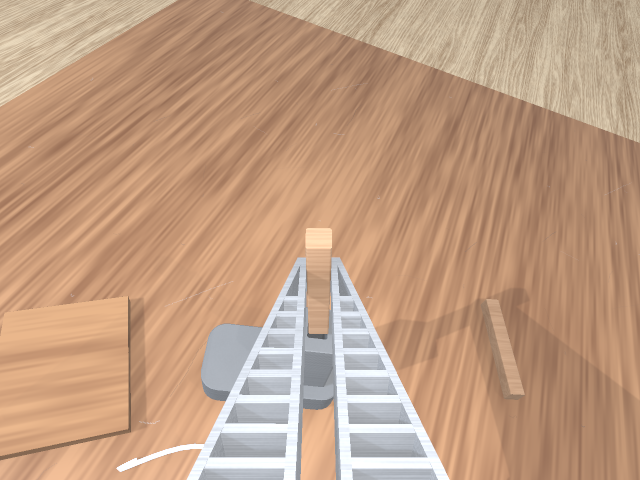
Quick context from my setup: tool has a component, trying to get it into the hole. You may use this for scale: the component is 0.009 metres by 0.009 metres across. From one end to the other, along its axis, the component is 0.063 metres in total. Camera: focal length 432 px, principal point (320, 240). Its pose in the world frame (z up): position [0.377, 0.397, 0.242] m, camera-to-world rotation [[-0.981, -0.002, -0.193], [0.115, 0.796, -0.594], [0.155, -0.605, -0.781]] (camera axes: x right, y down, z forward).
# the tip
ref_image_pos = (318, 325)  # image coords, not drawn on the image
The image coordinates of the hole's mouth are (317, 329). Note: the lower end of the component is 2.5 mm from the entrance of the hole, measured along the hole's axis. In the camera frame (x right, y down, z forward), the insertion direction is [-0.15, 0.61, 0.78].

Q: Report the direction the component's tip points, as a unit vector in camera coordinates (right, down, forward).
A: [0.00, 0.62, 0.78]
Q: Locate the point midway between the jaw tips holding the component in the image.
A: (318, 267)
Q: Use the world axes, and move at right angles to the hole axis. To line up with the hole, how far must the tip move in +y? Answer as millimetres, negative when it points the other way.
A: 0.9
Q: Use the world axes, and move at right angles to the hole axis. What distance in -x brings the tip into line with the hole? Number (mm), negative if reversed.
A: -0.2
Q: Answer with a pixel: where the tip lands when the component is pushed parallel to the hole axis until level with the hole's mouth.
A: (317, 327)
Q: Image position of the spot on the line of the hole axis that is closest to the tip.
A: (318, 326)
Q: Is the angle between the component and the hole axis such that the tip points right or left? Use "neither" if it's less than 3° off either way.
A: right
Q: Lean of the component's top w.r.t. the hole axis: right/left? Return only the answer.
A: left
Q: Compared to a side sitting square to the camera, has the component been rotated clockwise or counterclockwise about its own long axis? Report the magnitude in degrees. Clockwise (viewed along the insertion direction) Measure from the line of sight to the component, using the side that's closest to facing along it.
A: 0.0°
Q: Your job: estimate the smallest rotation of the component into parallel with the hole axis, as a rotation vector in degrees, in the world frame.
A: [-2, -9, 0]
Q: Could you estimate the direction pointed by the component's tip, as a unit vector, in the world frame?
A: [-0.15, 0.03, -0.99]
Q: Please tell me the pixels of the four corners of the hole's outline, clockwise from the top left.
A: (308, 318), (328, 321), (327, 339), (307, 337)
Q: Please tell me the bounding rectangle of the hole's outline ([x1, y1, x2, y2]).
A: [307, 318, 328, 339]
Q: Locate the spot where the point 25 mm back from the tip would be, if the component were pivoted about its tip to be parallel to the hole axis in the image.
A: (327, 297)
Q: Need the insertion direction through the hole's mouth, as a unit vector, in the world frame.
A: [0.00, 0.00, -1.00]
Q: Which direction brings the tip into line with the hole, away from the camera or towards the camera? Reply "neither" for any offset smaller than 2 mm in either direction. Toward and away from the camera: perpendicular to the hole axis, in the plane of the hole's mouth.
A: neither
